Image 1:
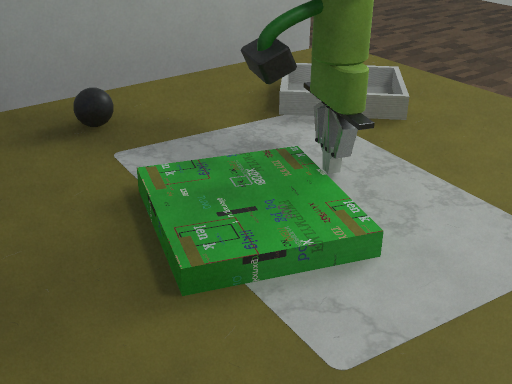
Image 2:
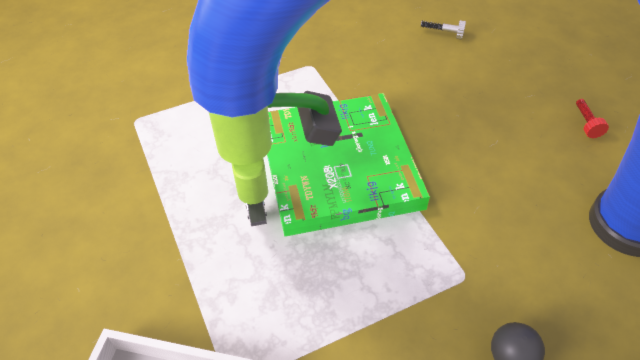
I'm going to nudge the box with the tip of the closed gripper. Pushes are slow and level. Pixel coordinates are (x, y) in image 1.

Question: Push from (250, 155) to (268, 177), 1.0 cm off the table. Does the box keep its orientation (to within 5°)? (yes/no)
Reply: no
